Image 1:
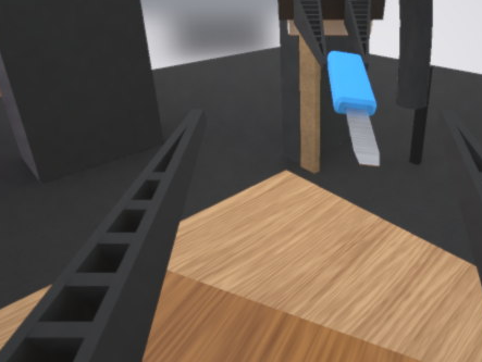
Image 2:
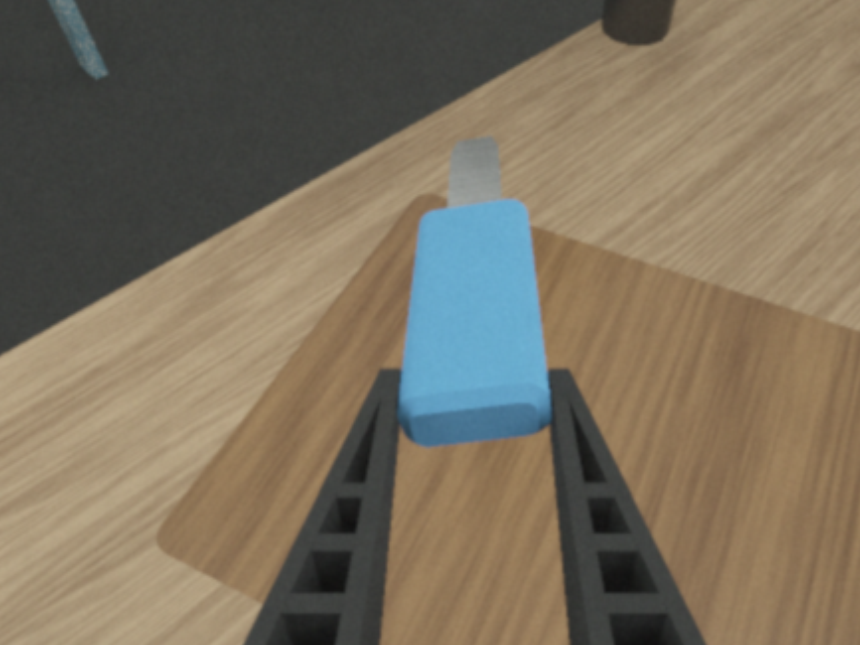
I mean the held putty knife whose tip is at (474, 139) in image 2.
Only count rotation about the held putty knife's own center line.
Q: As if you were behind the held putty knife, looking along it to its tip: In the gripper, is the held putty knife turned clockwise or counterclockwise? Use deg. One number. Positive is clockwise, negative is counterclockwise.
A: -9
